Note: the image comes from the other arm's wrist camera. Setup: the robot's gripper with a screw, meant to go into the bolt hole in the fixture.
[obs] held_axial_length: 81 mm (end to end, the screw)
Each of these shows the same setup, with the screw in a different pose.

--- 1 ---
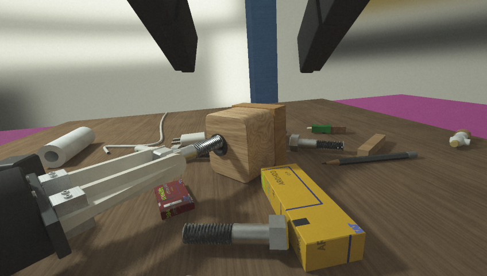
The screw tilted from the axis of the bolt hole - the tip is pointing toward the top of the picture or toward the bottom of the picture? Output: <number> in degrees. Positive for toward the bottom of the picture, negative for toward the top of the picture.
0.0
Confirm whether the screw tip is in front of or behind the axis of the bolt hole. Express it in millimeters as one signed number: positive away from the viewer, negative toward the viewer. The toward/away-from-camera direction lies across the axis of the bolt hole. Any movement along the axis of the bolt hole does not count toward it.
-6.6
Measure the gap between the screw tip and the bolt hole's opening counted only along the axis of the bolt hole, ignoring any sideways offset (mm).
0.6 mm

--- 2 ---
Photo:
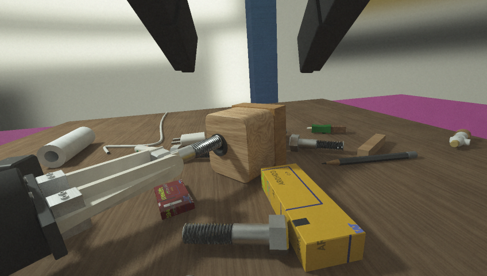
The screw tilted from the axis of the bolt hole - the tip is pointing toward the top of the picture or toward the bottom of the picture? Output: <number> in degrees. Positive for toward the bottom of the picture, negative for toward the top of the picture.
-0.8
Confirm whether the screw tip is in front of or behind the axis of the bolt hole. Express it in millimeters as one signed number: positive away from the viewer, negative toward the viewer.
-6.9
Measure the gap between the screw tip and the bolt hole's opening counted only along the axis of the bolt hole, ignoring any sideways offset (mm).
2.1 mm

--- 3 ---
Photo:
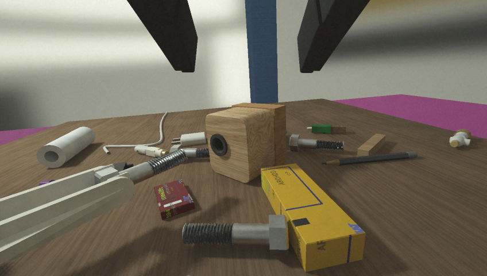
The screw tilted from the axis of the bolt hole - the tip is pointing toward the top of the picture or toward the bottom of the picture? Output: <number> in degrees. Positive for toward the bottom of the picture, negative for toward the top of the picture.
-0.9
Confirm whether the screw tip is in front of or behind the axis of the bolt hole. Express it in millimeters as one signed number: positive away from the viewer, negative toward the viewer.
-4.2
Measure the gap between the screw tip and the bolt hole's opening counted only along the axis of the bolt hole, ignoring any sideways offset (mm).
51.7 mm
